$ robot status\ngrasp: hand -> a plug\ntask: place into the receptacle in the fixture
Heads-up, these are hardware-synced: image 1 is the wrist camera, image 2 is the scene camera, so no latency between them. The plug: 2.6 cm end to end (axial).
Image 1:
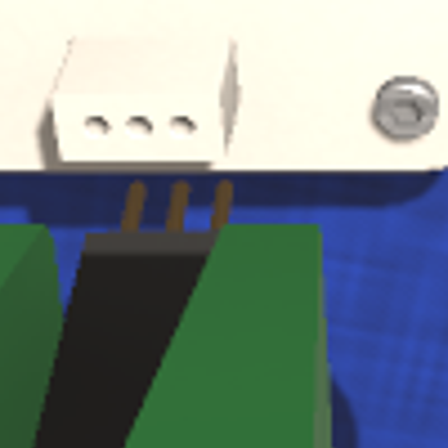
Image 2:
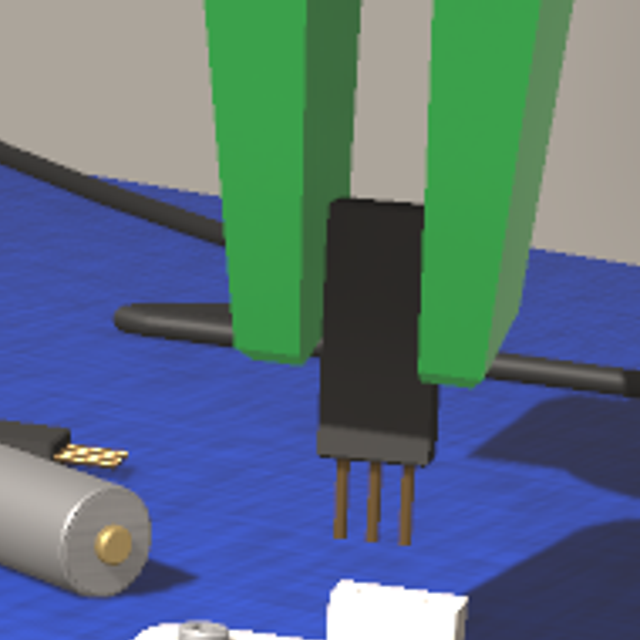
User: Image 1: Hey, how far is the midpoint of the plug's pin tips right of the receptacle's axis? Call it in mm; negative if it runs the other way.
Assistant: 3.3

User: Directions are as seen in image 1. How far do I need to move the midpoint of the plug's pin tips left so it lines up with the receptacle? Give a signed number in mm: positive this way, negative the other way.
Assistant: 3.3

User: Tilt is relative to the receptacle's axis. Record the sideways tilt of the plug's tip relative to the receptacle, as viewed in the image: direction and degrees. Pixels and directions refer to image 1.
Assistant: Left, 2°

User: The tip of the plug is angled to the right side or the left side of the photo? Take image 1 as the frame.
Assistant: It is angled to the left side.

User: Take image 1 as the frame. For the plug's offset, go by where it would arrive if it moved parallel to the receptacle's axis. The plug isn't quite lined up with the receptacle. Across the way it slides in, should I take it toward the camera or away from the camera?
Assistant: toward

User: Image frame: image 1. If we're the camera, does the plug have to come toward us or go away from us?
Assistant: toward us
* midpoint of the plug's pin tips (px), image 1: [181, 188]
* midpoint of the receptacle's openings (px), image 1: [139, 128]
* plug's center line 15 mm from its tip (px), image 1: [150, 349]
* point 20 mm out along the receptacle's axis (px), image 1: [75, 338]
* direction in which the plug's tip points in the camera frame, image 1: [-0.04, -0.60, 0.80]
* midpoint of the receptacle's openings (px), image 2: [399, 595]
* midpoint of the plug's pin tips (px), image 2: [372, 541]
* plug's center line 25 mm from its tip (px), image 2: [388, 216]
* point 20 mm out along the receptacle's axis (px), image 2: [422, 338]
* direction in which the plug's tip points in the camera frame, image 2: [-0.08, 0.96, 0.29]
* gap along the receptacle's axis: 3.5 mm
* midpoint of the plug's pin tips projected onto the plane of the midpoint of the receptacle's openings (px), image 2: [368, 585]
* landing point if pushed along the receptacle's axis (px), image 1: [190, 155]

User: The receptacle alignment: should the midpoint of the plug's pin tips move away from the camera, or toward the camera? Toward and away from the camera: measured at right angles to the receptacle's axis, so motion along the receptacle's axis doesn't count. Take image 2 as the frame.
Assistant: toward

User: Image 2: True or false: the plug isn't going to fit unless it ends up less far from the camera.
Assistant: True
